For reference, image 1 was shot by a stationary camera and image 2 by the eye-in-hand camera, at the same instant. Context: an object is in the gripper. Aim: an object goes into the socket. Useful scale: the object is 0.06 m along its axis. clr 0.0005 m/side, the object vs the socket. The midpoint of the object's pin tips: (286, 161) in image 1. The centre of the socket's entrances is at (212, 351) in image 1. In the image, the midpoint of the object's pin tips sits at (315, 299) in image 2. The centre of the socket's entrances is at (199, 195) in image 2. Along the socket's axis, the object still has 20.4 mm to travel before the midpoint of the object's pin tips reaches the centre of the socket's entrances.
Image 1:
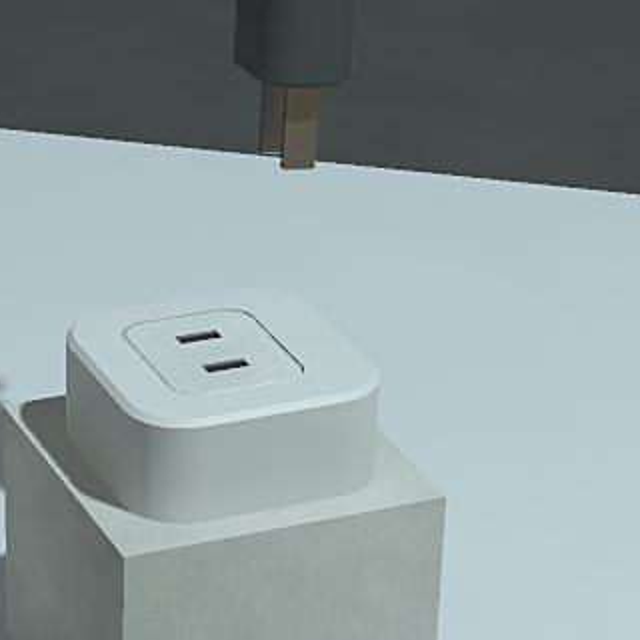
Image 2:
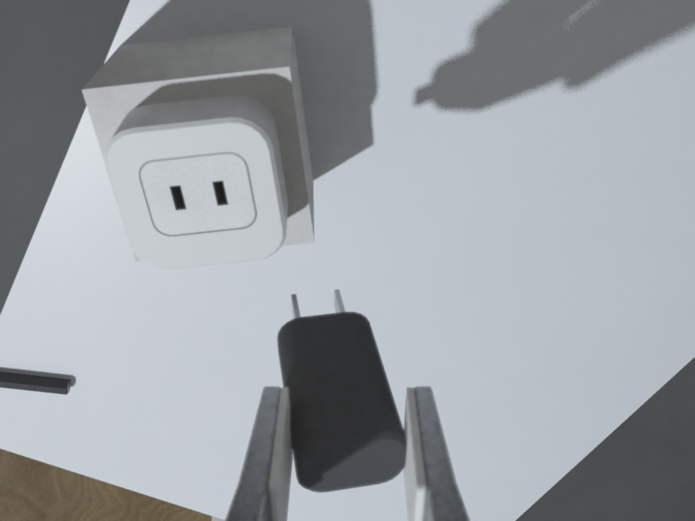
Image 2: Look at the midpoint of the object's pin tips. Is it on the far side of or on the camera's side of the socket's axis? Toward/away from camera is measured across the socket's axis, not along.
far side
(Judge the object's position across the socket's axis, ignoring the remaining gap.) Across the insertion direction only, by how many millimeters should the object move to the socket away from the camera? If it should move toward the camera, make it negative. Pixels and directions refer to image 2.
-18.4 mm
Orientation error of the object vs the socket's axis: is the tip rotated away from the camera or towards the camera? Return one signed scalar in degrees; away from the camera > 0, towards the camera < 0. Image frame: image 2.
-2.7
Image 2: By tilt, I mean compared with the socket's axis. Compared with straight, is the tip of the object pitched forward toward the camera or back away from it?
The tip is pitched forward toward the camera.
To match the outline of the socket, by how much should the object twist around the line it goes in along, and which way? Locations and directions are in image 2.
Anticlockwise, 5.5°.
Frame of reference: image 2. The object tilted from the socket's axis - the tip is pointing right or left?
left
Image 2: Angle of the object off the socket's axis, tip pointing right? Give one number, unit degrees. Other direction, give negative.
-8.2
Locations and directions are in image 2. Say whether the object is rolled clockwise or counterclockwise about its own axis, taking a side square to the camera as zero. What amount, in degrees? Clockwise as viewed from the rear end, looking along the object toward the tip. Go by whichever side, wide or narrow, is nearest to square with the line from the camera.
clockwise, 8.7°
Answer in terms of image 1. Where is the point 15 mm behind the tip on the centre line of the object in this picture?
(291, 81)
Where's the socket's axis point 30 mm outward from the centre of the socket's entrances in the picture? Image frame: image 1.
(215, 195)
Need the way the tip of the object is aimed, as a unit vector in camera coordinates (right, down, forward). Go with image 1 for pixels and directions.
[-0.03, 0.91, 0.41]
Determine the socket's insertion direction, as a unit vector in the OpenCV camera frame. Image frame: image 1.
[0.00, 0.84, 0.54]
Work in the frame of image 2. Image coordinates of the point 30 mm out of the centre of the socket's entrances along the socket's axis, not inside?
(183, 247)
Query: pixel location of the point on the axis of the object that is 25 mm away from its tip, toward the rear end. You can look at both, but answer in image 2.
(328, 358)
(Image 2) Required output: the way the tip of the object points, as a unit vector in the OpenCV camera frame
[-0.18, -0.59, 0.79]
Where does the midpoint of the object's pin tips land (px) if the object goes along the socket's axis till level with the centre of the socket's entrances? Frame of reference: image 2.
(314, 261)
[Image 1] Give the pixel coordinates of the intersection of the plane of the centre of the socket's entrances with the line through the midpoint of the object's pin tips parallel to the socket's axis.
(283, 261)
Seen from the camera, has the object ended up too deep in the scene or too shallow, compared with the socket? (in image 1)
Too deep
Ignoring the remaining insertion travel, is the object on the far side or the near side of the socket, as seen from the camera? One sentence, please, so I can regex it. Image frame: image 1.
It is on the far side.
